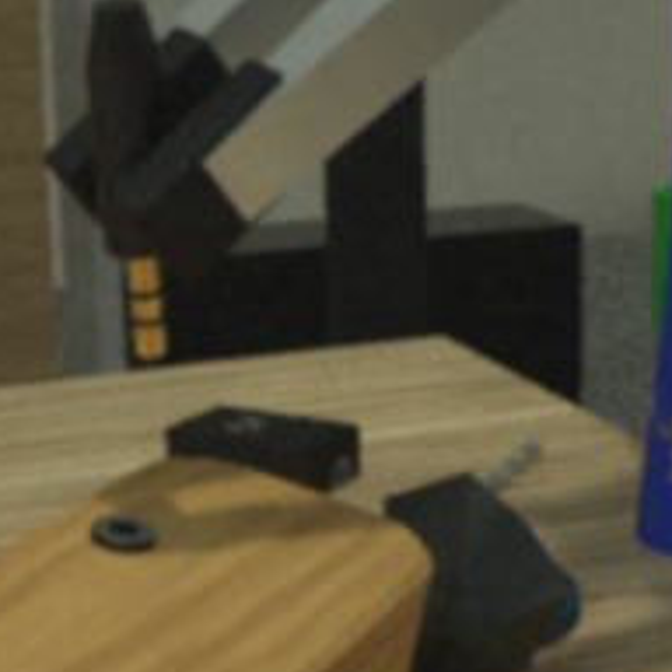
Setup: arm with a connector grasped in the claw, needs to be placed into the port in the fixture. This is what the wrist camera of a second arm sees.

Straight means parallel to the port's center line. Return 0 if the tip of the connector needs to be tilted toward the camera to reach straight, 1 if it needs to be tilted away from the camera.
0

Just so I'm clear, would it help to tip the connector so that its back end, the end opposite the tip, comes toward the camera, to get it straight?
No

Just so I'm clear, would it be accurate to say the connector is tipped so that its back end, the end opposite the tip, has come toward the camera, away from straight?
Yes

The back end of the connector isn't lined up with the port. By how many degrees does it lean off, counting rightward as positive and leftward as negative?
-14°

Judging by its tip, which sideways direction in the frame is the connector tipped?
Right

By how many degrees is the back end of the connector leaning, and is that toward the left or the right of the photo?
14°, toward the left.
